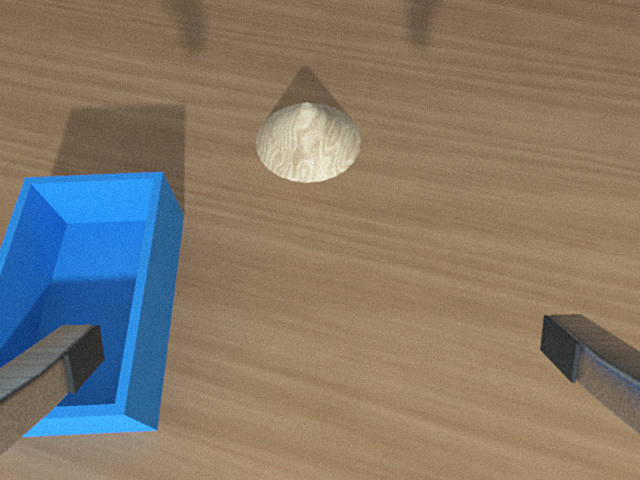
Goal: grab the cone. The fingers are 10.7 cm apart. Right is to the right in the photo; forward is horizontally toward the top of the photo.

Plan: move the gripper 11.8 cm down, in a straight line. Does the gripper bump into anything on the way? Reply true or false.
true

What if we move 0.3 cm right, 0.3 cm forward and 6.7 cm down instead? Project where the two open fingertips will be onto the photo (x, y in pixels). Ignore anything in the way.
(187, 390) and (474, 384)

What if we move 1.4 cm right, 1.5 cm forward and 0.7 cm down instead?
(178, 296) and (570, 288)
